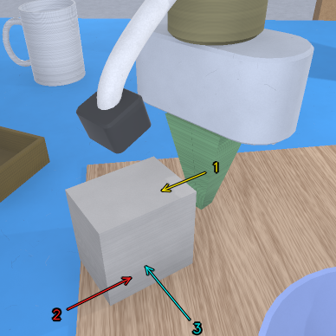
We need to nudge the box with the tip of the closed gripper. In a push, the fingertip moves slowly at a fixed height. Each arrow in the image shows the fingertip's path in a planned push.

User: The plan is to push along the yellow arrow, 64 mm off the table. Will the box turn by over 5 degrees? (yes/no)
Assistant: no

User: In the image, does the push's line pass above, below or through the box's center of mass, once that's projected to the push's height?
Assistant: Through it

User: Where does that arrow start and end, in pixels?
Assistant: From (205, 172) to (162, 190)
